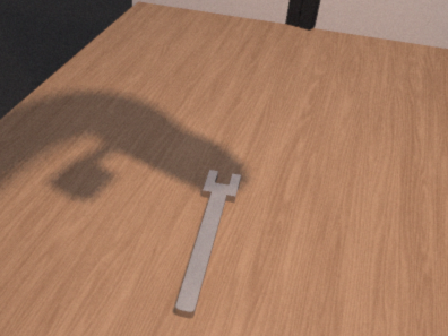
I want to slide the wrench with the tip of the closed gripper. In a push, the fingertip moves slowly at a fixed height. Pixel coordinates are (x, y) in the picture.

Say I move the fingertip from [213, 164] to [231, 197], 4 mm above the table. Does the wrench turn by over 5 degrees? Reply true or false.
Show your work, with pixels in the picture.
In the picture, it goes mostly down.
The center of mass is at [209, 228].
The push's line passes right of the center of mass.
Pushing down, right of the center of mass, turns it clockwise.
Answer: true
